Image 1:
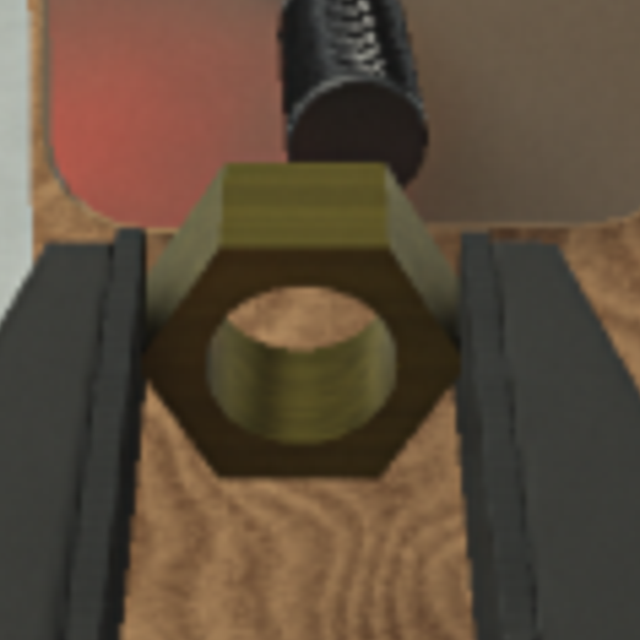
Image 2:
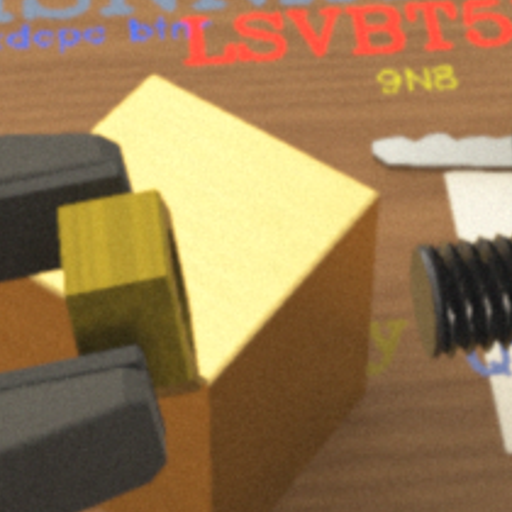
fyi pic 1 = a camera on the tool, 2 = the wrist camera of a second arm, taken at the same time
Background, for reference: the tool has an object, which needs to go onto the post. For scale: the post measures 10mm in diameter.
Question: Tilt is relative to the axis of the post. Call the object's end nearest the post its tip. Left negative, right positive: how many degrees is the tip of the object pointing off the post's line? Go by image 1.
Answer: 3°

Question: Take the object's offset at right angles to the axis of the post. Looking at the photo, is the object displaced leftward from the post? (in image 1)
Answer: Yes

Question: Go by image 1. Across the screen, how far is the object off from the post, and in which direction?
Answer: 4.3 mm to the left

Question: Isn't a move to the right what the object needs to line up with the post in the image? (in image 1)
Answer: Yes

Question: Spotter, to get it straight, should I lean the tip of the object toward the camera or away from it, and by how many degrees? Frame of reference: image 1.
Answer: Away from the camera, 8°

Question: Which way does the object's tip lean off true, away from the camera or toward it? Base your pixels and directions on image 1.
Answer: Toward

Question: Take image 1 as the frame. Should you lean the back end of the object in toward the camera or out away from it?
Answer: toward

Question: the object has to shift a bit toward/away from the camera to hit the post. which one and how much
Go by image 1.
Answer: away, 0.9 mm

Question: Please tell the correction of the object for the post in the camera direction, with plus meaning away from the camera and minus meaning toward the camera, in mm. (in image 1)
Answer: +0.9 mm

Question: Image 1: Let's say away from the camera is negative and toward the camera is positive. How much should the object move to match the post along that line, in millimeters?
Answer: -0.9 mm
